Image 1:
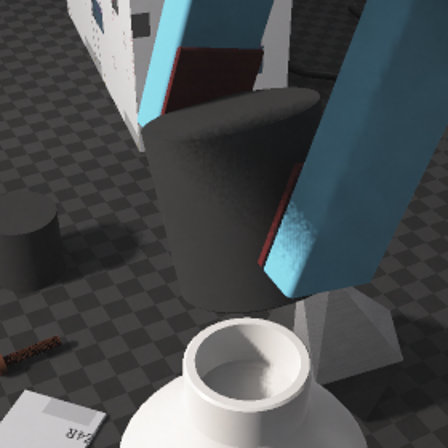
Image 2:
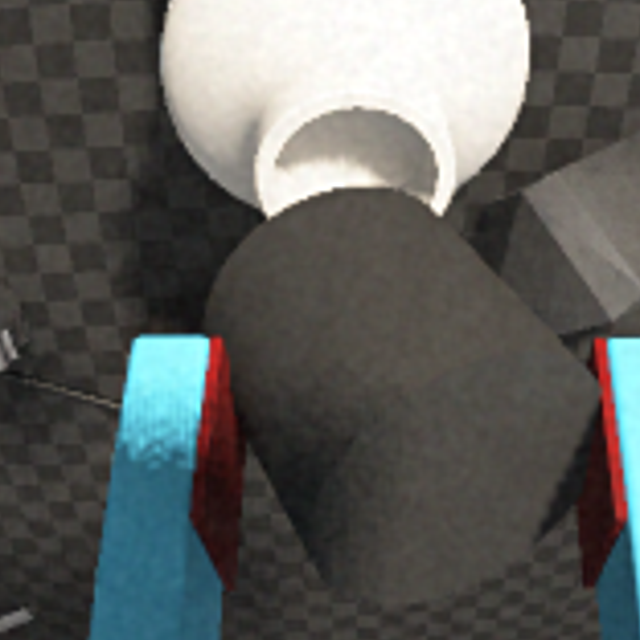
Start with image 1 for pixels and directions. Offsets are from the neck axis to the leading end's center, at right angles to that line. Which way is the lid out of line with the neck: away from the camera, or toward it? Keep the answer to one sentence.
It is out of line toward the camera.

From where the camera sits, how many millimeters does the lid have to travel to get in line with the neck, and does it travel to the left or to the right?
2 mm, to the left

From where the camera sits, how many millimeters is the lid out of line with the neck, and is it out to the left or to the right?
2 mm, to the right

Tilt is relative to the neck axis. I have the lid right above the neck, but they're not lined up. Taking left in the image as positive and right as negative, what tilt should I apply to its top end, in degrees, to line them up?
-13°

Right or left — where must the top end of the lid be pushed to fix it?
It must be pushed to the right.

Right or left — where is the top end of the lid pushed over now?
It is pushed over to the left.

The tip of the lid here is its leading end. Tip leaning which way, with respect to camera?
Toward the camera.

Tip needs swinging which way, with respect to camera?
Away from the camera.

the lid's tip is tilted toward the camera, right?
yes
